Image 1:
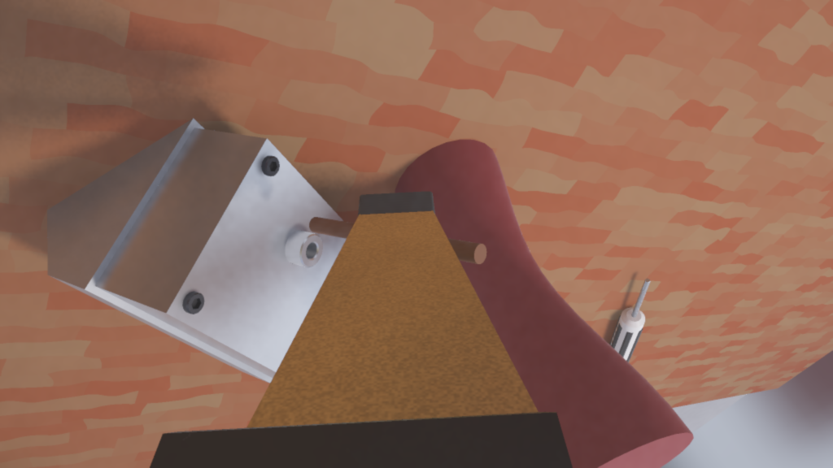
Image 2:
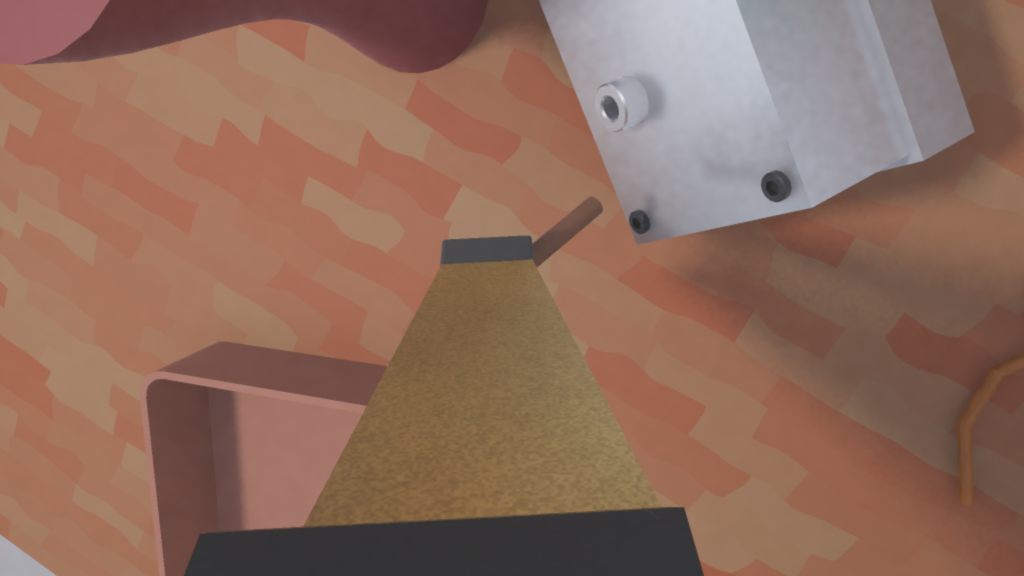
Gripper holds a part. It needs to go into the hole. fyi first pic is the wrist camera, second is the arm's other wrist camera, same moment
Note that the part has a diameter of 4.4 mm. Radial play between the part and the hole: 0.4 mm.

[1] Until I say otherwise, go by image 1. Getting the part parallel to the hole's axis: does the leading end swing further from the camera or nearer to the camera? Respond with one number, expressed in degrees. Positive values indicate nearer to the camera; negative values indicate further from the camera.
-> 13
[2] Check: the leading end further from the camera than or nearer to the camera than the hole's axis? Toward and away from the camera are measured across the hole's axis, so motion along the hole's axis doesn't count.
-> Nearer
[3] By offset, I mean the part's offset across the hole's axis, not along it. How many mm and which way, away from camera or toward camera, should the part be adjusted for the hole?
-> 16.0 mm away from the camera.
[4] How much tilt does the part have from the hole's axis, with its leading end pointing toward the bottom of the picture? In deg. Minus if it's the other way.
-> 1
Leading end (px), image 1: (315, 224)
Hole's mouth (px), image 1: (312, 250)
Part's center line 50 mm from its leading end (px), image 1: (456, 249)
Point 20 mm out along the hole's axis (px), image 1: (365, 264)
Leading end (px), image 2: (595, 205)
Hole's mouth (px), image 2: (609, 108)
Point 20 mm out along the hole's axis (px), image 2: (535, 138)
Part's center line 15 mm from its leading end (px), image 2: (548, 244)
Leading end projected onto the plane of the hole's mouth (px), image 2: (635, 186)
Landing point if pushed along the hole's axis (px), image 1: (284, 217)
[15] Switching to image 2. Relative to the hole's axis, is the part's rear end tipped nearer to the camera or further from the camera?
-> Nearer
